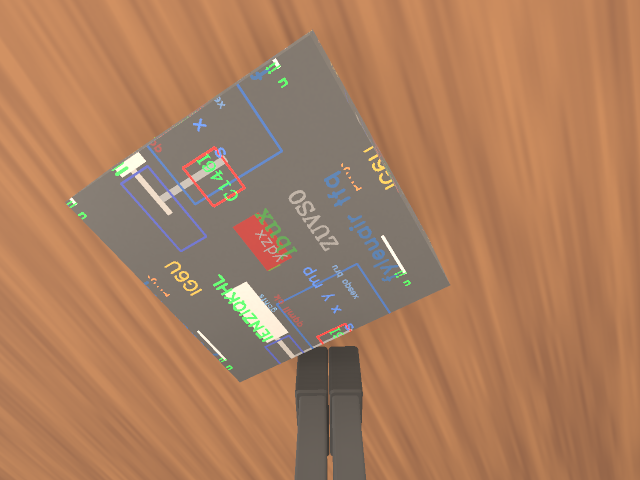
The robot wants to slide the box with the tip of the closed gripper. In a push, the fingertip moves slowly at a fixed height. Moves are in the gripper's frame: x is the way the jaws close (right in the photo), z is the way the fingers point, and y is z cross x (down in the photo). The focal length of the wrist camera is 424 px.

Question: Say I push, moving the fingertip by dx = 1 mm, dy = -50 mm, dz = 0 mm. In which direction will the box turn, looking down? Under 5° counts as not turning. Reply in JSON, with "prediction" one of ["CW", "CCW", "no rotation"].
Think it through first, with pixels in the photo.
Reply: The push goes from (328, 378) to (331, 225).
In the photo, it goes mostly up.
The center of mass is at (272, 222). Projected to the push's height, it's at (271, 227).
The push's line passes right of the center of mass.
Pushing up, right of the center of mass, turns it counterclockwise.
Answer: {"prediction": "CCW"}
